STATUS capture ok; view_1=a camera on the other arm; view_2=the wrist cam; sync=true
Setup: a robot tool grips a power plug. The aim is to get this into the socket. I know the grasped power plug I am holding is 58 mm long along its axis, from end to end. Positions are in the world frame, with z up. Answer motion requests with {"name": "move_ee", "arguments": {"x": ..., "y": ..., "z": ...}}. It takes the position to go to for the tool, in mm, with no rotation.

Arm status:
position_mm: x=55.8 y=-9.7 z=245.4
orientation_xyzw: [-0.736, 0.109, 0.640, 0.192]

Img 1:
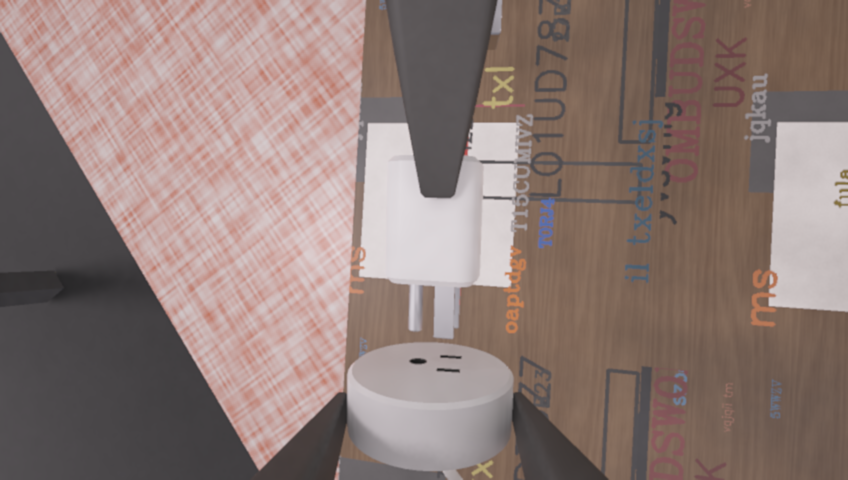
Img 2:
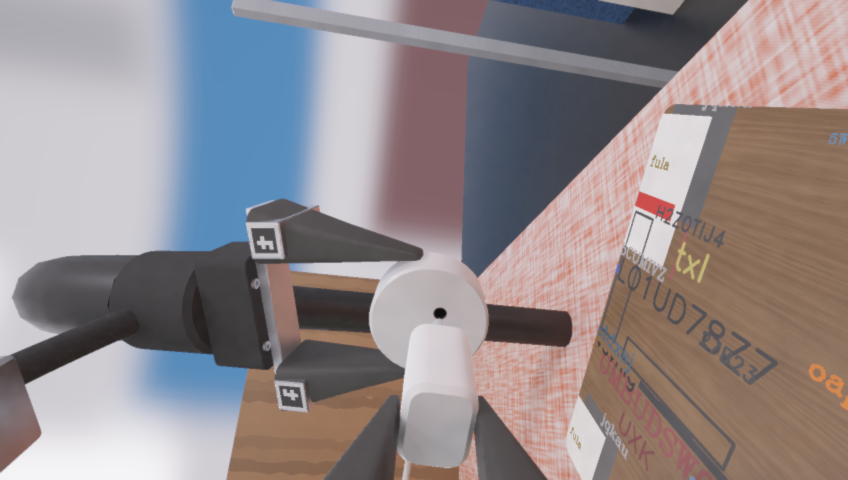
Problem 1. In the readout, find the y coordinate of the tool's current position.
-9.7 mm
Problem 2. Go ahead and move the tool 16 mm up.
{"name": "move_ee", "arguments": {"x": 55.8, "y": -9.7, "z": 261.4}}
